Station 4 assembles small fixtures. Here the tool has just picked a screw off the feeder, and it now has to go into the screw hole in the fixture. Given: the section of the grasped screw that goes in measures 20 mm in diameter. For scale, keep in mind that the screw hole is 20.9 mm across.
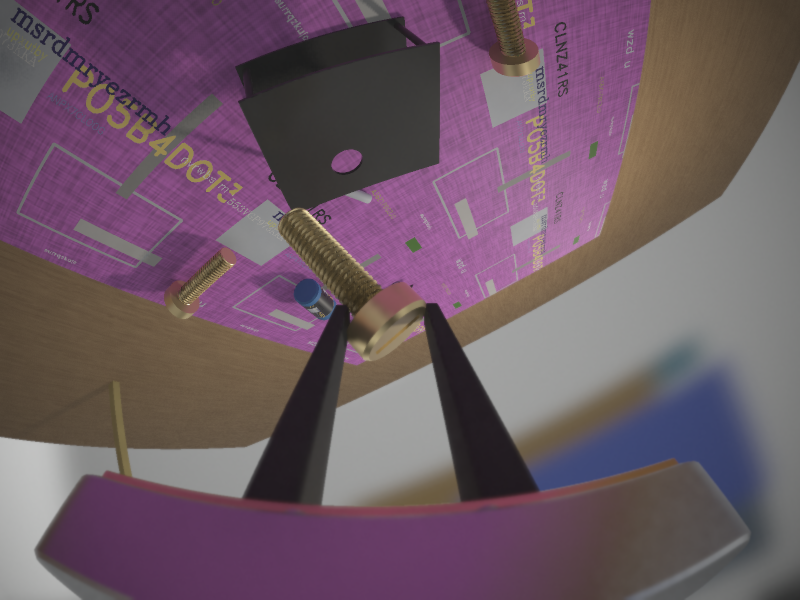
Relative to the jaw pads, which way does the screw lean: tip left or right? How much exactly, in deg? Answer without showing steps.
Left, 40°

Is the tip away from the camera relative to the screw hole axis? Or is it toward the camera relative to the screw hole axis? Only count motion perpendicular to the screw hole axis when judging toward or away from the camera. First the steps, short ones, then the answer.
Tip at (292, 221), screw hole at (347, 162)
Gap along the axis ≈ 40.1 mm
Pushed straight in, it lands at (280, 176)
Its miss has a component of 10.6 px toward the camera
Scale that way ≈ 1.17 px/mm
Offset = 10.6 / 1.17 = 9.1 mm
Answer: Toward

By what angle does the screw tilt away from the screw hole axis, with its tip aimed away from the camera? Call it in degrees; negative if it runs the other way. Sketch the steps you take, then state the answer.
If it were straight, the screw would be seen about 48° from end-on
It's seen about 50° from end-on
Its rear end leans 50 - 48 = 2° away from the camera, so its tip points toward the camera
Answer: -2

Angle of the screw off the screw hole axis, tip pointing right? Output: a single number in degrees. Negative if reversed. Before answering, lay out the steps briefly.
Tip at (292, 221)
50 mm back along its center line: (347, 280)
If it were straight, that would be at (314, 297)
The difference has a component of 35.7 px right
At about 2.08 px/mm, that's 35.7 / 2.08 = 17.2 mm
Its rear end leans asin(17.2 / 50) = 20° that way, so its tip points left
Answer: -20
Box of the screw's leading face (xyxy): [278, 208, 306, 234]
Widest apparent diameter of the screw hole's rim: 33 px
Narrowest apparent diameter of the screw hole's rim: 23 px
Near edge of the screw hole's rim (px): (344, 150)
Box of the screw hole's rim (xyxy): [331, 149, 362, 174]
